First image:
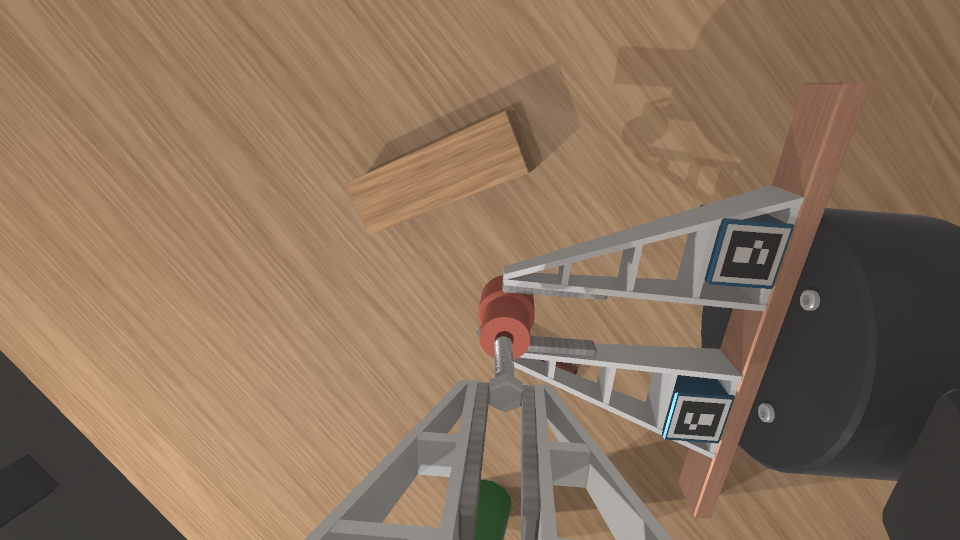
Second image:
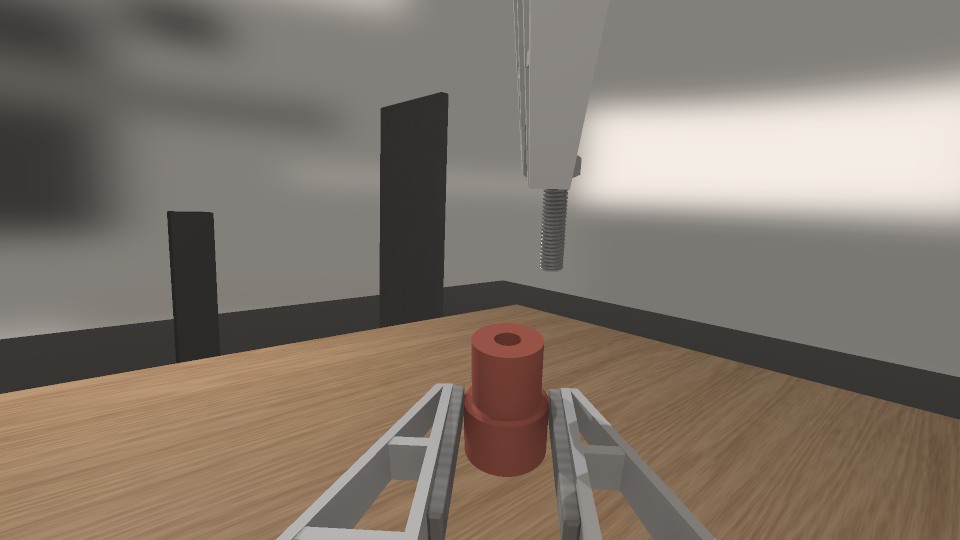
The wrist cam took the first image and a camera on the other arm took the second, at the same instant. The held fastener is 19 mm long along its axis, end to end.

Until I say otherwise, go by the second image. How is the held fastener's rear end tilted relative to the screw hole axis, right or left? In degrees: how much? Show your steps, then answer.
Leading end at (551, 267)
10 mm back along its center line: (554, 210)
If it were straight, that would be at (554, 209)
The difference has a component of 0.0 px left
At about 6.31 px/mm, that's 0.0 / 6.31 = 0.0 mm
Its rear end leans asin(0.0 / 10) = 0° that way
Answer: 0°
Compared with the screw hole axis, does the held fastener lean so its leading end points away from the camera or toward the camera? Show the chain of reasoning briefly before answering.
If it were straight, the held fastener would be seen about 71° from end-on
It's seen about 67° from end-on
Its rear end leans 71 - 67 = 4° toward the camera, so its leading end points away from the camera
Answer: away
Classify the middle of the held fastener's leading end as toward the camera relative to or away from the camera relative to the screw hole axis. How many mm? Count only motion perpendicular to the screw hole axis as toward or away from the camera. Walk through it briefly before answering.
The second image: leading end at (551, 267), screw hole at (507, 339)
The first image: leading end at (503, 343), screw hole at (504, 339)
Let g be the gap along the axis, d the offset away from the second image's camera, and s the offset to the right in the second image
s ≈ 7.0 mm
In the second image it looks 12.0 mm out along the axis: 0.88 g + 0.47 d - 0.02 s = 12.0
In the first image it looks -0.3 mm across the axis (right is positive): -1.0 d + 0.08 s = -0.3
Solving: g = 13.3 mm, d = 0.9 mm
Answer: 0.9 mm away
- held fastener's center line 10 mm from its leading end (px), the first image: (504, 370)
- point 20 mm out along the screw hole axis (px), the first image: (501, 388)
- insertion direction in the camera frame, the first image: [0.07, -0.38, 0.92]
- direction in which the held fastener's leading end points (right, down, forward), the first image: [0.01, -0.39, 0.92]
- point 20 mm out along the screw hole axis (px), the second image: (510, 229)
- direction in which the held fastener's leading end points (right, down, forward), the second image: [0.00, 0.92, 0.39]
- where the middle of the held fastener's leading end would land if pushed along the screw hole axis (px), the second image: (547, 339)
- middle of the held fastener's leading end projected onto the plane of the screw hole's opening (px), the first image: (505, 315)
